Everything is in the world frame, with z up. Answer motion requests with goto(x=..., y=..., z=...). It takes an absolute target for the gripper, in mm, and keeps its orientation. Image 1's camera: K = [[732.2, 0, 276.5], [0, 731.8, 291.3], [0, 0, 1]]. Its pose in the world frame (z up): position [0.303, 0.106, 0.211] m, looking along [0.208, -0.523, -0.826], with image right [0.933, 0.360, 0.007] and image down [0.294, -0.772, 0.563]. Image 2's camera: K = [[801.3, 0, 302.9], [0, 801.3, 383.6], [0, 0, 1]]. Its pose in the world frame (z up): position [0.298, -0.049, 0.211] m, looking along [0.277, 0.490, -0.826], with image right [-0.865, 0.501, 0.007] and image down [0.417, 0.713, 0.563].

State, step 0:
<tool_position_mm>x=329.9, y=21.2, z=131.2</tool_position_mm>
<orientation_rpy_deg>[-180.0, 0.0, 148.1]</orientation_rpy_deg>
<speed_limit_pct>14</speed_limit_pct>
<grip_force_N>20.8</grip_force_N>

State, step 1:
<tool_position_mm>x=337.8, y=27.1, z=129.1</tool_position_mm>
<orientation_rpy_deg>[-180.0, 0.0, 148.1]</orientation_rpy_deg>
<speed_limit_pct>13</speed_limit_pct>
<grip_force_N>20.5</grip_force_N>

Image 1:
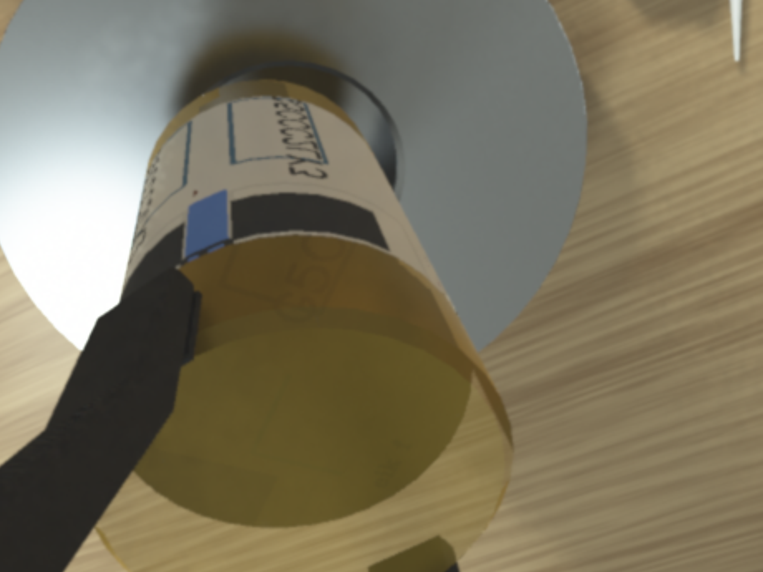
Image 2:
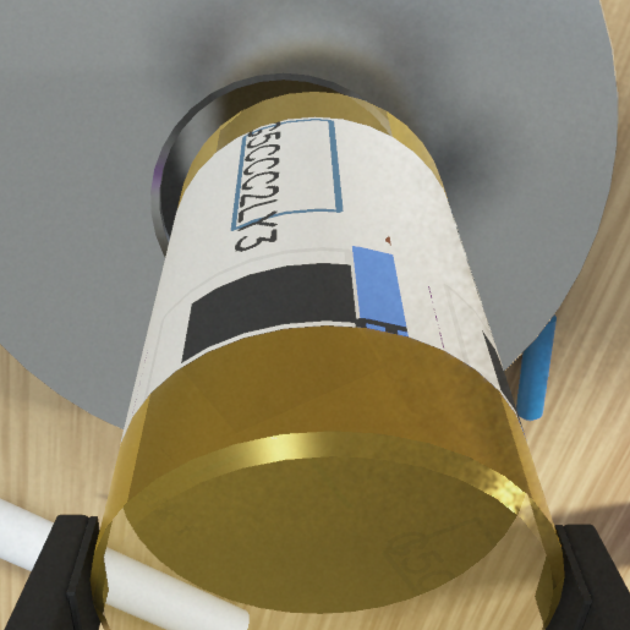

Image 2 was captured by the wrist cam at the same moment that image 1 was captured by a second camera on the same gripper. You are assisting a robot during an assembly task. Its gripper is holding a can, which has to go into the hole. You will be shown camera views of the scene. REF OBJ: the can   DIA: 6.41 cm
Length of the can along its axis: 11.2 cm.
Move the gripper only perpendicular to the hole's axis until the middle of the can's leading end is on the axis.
goto(x=345.8, y=27.2, z=129.1)
